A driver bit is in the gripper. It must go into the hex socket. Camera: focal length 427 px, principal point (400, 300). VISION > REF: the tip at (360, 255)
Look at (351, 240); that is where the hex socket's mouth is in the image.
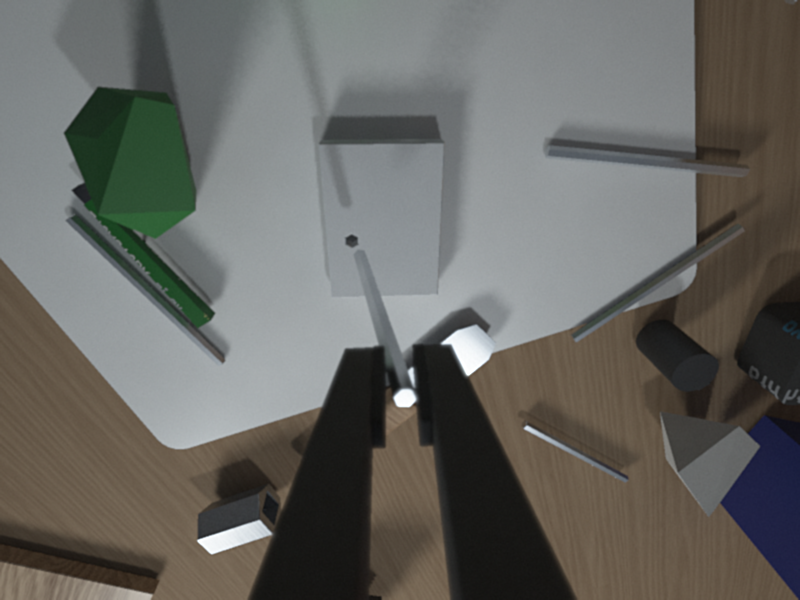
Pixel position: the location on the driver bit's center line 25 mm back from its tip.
(368, 281)
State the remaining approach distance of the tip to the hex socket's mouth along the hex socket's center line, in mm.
16.0 mm
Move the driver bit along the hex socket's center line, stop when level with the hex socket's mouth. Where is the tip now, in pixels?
(360, 239)
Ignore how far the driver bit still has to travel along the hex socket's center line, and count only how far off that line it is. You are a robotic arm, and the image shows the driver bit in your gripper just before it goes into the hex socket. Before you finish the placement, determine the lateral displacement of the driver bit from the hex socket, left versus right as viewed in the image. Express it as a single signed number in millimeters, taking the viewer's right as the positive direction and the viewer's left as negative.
+3.4 mm
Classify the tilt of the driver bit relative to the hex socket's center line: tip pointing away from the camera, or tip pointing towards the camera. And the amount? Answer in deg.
4° away
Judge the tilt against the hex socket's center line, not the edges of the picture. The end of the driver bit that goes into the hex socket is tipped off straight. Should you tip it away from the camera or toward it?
toward
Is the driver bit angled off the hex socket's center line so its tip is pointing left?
Yes
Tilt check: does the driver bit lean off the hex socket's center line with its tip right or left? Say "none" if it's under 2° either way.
Left
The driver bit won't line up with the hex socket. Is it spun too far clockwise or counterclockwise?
It's spun 17° too far counterclockwise.
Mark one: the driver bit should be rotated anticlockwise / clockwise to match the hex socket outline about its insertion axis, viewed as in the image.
clockwise
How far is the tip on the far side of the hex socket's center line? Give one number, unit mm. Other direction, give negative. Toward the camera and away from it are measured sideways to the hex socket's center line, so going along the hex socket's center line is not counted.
-0.9
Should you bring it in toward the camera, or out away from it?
Out away from it
